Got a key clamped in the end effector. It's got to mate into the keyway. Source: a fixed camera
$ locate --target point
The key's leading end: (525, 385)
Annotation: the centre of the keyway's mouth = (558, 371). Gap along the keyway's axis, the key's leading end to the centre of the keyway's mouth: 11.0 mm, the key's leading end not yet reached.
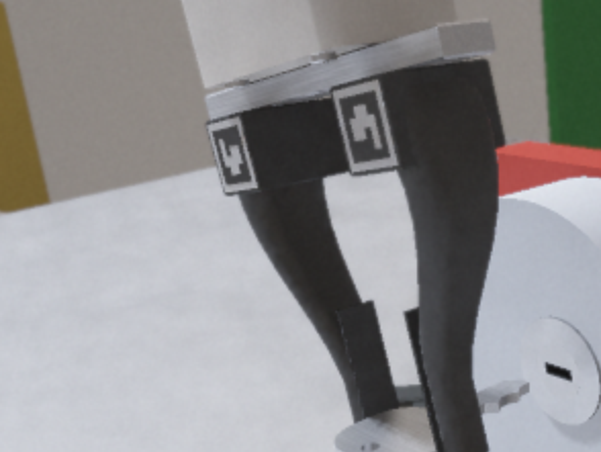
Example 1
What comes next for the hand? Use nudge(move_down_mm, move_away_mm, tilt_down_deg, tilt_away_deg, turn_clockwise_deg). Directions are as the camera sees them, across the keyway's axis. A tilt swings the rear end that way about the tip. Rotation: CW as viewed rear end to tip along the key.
nudge(0.1, -0.1, 0, 0, 0)
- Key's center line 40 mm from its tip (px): (388, 446)
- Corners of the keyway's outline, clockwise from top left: (544, 361), (571, 370), (572, 382), (545, 373)
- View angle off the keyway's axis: 51°
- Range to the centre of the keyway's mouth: 25.7 cm
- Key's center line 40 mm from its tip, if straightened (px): (388, 447)
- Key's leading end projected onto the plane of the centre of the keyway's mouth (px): (557, 371)
